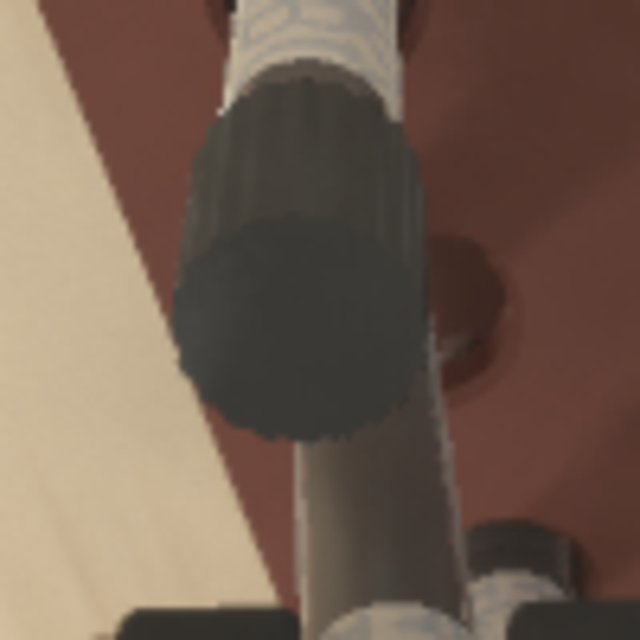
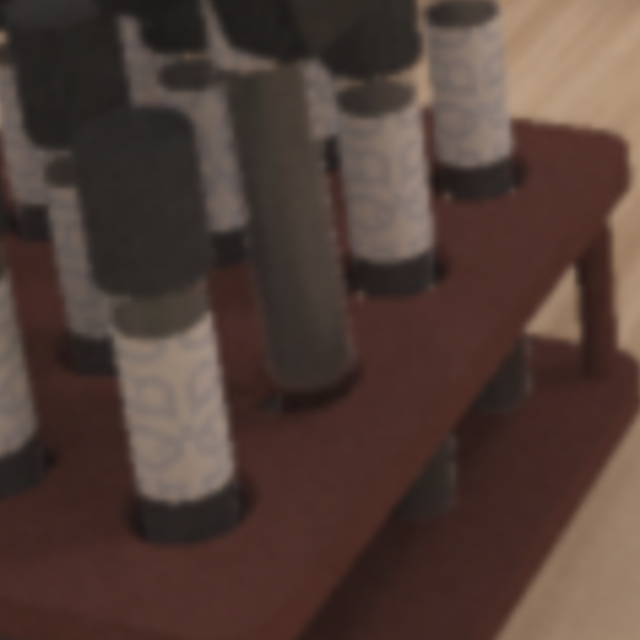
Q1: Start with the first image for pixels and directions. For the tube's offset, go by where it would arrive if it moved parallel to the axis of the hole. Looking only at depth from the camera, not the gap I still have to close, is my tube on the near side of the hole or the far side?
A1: It's on the near side.

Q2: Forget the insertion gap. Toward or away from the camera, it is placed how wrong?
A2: Too much toward the camera

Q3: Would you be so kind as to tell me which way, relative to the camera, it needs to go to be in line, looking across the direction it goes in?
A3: Away from the camera

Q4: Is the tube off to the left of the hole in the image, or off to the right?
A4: It's off to the left.

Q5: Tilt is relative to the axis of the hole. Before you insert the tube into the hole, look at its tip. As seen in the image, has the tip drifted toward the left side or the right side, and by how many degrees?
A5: The left side, 3 degrees
